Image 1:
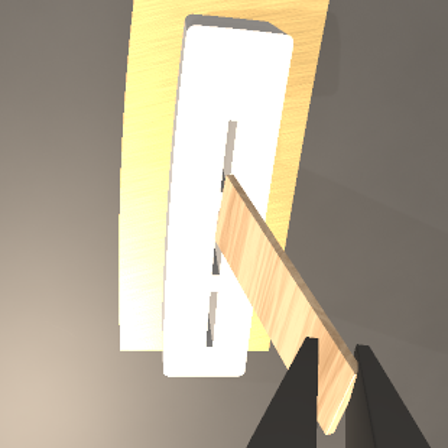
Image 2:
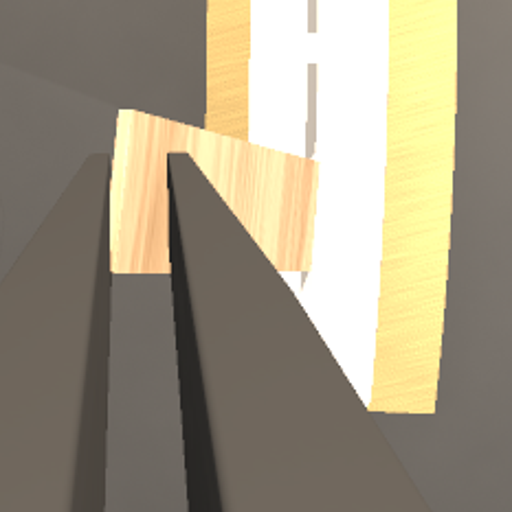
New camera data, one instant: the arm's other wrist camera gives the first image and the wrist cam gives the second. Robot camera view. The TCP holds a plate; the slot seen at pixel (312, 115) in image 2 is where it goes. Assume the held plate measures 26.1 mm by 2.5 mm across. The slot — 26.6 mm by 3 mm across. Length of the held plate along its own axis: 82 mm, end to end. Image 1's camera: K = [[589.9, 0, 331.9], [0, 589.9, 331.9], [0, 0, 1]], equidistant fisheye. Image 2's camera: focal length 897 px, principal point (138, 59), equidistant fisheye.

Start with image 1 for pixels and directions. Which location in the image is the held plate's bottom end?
(223, 207)
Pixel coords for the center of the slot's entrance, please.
(218, 244)
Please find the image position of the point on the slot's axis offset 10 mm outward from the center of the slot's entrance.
(220, 256)
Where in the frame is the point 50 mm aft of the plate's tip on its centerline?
(287, 314)
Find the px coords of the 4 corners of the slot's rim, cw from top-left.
(218, 211), (226, 211), (219, 275), (211, 274)
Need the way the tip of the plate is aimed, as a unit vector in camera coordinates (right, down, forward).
[-0.47, -0.72, 0.52]
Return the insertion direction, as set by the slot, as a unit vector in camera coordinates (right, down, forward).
[-0.24, -0.57, 0.78]
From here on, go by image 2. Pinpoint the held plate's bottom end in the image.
(311, 216)
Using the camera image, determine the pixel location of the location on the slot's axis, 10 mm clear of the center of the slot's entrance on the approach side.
(308, 119)
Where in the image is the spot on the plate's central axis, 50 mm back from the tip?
(212, 203)
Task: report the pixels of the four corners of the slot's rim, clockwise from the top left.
(307, 63), (318, 63), (316, 167), (304, 167)
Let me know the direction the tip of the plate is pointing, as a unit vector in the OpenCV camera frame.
[0.54, 0.20, 0.82]
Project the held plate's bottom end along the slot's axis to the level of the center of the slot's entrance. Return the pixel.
(317, 202)
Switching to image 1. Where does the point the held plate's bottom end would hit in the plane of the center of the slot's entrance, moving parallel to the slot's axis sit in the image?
(219, 187)
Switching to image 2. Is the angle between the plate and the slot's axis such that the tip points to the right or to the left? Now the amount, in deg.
Right, 17°
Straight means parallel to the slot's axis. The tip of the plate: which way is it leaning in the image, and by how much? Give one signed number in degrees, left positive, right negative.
-17°
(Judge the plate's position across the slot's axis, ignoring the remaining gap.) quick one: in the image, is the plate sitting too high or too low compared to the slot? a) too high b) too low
b
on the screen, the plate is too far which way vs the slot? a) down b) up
a
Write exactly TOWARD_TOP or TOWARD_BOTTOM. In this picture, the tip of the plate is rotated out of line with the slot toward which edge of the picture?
TOWARD_BOTTOM
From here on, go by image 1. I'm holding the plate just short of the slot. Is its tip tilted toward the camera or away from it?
Toward the camera.
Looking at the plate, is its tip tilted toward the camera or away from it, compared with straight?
toward
